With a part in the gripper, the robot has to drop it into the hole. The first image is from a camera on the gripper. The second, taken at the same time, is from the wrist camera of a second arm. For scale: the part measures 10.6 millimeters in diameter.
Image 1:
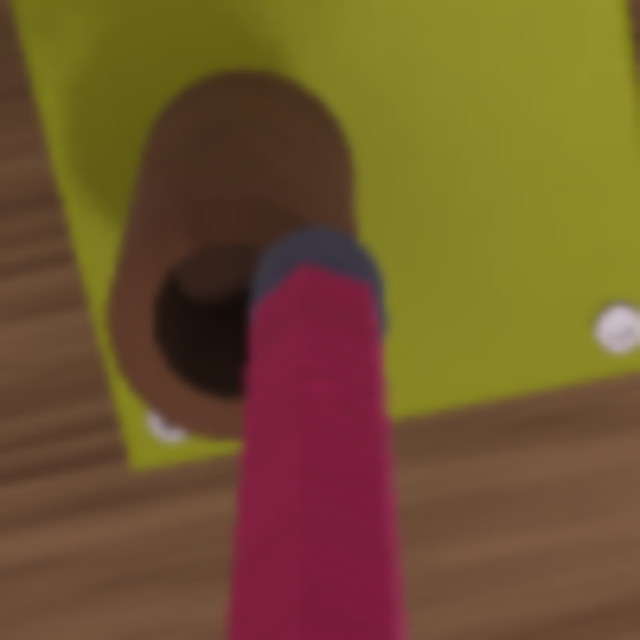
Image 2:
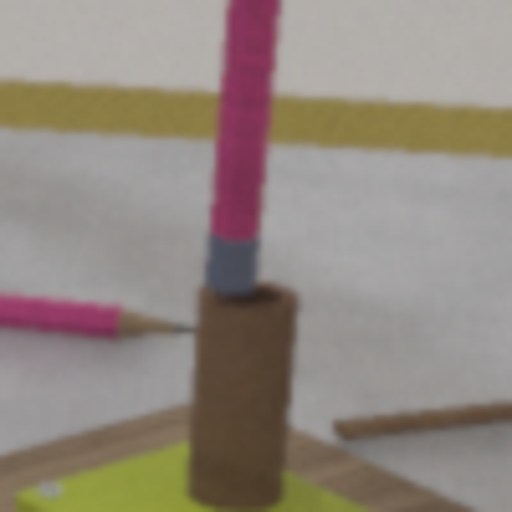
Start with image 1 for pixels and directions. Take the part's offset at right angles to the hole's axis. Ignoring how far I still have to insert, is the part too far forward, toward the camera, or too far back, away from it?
It's too far forward.

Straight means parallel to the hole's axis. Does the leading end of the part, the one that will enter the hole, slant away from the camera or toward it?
away

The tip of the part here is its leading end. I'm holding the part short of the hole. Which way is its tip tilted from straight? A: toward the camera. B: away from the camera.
B

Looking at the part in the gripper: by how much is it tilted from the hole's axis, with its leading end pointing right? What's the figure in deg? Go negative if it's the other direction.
0

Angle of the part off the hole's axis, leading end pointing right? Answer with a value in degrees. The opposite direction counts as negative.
0
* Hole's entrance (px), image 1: (233, 322)
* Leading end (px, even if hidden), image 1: (318, 289)
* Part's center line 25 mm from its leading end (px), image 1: (318, 381)
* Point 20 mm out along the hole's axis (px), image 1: (225, 404)
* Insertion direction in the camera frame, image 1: [0.00, -0.48, 0.87]
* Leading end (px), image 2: (230, 287)
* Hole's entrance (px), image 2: (248, 294)
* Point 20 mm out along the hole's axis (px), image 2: (255, 200)
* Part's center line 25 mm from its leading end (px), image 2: (240, 168)
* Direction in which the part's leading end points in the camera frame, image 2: [-0.05, 0.91, 0.41]
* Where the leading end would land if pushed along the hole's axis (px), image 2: (229, 304)
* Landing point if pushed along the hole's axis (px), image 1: (318, 276)

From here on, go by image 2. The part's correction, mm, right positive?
3.8 mm

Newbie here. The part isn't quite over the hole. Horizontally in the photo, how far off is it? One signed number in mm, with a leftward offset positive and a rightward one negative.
+3.8 mm
